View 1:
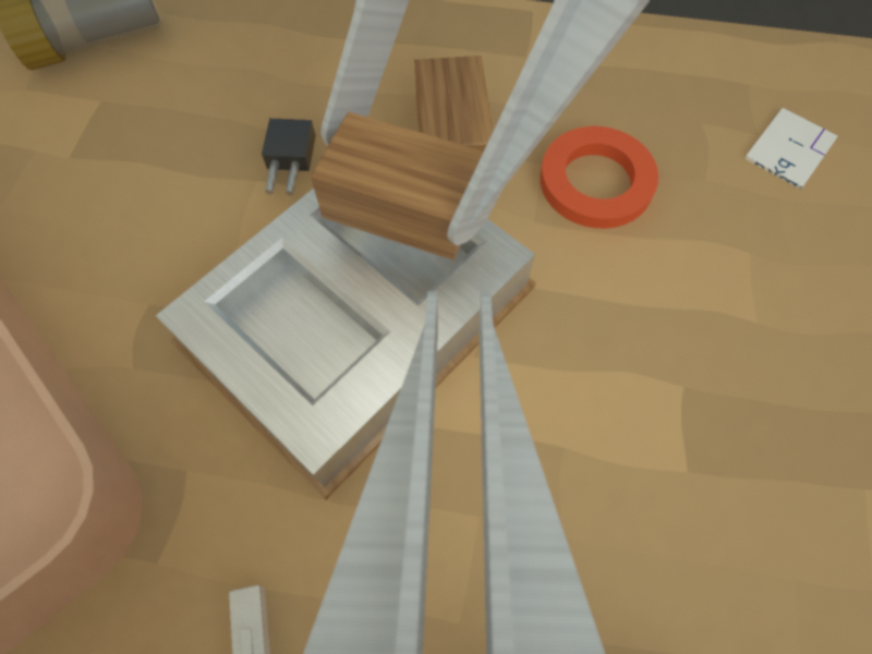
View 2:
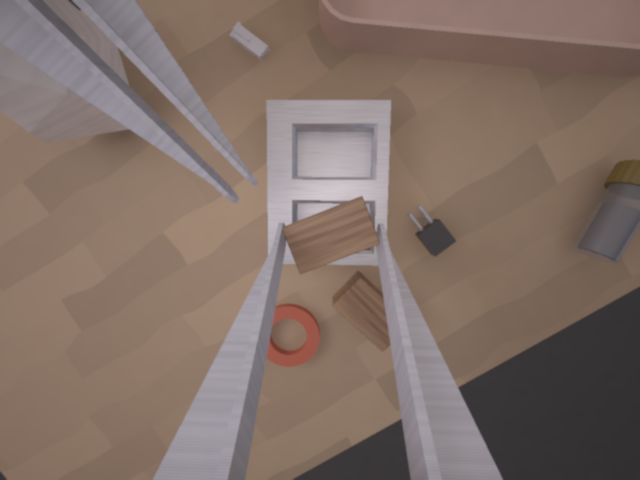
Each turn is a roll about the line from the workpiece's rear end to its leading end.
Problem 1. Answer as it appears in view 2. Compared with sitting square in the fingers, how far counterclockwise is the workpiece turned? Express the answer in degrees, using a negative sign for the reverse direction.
22

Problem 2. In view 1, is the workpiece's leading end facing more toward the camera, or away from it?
Away

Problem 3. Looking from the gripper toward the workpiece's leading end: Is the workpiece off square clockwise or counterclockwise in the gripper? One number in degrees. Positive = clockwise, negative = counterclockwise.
-22

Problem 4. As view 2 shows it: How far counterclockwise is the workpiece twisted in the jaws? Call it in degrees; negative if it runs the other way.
22

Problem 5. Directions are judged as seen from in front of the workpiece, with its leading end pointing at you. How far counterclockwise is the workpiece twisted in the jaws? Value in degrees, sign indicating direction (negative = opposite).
-22
